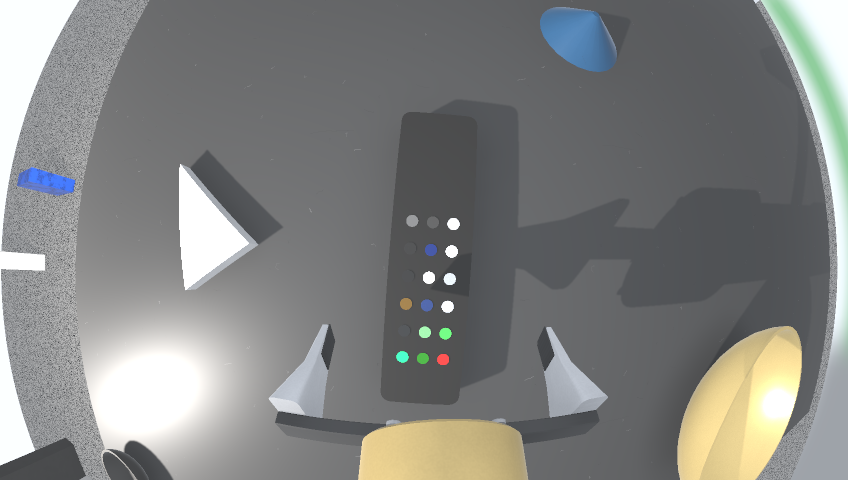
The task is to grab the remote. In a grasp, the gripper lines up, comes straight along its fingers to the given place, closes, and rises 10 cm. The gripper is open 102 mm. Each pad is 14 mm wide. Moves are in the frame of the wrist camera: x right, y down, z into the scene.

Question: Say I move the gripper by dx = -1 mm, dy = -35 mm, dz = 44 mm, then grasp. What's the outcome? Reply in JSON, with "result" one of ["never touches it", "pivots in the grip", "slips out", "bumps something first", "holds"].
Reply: {"result": "holds"}

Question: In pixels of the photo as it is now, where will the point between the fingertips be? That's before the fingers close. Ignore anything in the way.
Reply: [433, 258]

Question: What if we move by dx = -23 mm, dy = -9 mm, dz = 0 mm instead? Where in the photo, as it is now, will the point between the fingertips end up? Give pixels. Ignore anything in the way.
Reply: [389, 319]
